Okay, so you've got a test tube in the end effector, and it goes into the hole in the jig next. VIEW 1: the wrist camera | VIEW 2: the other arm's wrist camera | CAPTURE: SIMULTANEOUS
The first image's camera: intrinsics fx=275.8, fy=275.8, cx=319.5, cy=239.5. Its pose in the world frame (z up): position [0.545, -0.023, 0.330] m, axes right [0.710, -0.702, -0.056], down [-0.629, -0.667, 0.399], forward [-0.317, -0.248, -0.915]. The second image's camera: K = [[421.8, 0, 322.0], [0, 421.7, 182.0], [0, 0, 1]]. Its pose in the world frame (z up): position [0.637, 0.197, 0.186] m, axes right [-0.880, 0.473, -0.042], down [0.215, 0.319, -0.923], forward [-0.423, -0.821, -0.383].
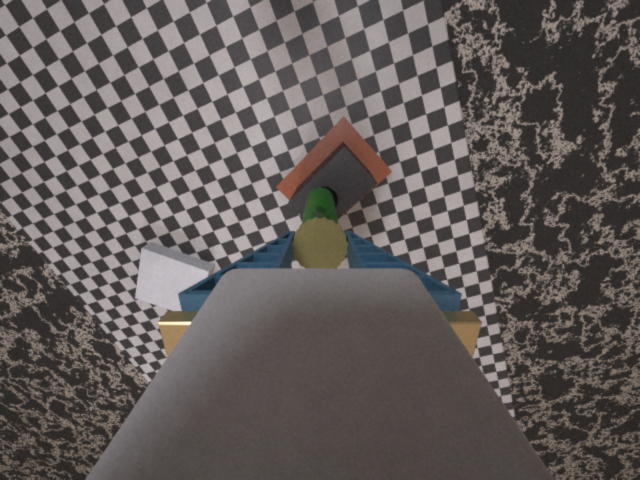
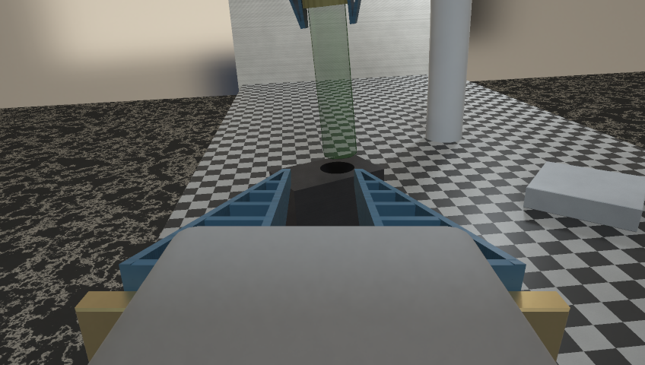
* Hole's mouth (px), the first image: (324, 200)
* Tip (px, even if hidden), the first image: (320, 200)
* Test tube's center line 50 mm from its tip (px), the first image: (320, 216)
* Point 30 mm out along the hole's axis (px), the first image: (322, 209)
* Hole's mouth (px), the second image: (337, 167)
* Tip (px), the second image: (340, 154)
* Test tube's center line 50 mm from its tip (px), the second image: (334, 86)
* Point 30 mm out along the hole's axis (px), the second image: (336, 129)
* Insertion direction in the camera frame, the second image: [0.04, 0.92, 0.38]
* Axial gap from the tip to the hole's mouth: 12.0 mm
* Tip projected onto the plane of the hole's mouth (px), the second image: (340, 169)
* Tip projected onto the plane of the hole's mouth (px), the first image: (320, 197)
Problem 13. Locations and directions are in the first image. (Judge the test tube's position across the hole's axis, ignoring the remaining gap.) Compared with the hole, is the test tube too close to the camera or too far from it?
Too close
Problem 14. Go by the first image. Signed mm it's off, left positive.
4.0 mm
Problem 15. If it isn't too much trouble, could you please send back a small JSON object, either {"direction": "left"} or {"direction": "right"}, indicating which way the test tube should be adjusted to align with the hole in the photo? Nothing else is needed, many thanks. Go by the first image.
{"direction": "right"}
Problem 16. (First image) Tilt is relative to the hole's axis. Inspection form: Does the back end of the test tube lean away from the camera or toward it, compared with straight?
The back end leans 2° toward the camera.
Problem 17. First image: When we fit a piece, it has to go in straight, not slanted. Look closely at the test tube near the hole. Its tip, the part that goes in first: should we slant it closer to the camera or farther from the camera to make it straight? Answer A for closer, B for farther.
A
